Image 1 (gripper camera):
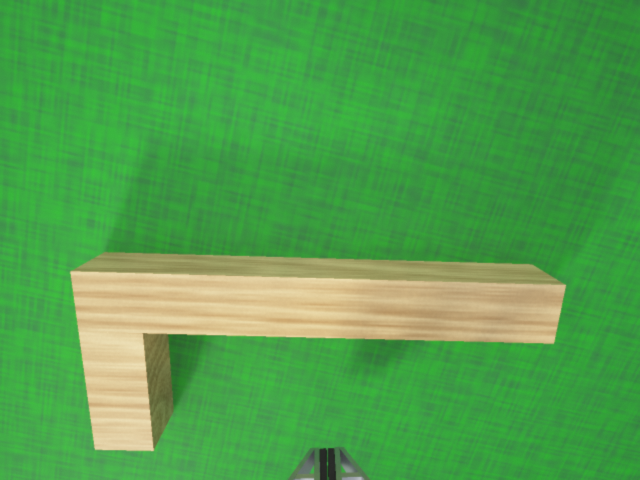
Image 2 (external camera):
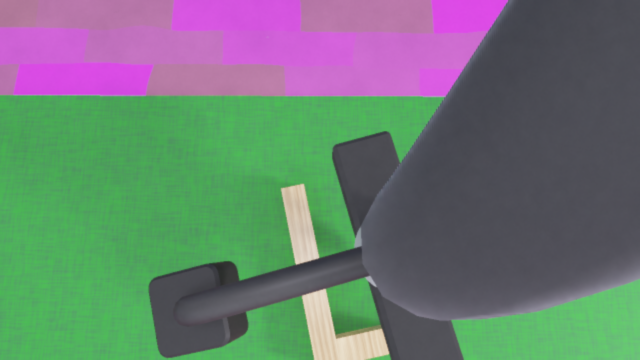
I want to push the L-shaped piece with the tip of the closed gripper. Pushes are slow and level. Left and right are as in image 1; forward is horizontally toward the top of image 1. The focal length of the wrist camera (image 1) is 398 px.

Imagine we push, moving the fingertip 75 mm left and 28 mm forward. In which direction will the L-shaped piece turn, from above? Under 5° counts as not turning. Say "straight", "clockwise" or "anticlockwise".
clockwise

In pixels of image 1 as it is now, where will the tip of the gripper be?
(92, 382)

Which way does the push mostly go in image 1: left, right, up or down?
left

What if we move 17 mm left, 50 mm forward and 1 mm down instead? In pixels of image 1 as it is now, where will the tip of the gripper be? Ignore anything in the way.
(272, 315)

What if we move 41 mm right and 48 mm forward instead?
(463, 324)

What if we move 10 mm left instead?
(296, 454)

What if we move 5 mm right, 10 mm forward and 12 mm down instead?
(340, 406)
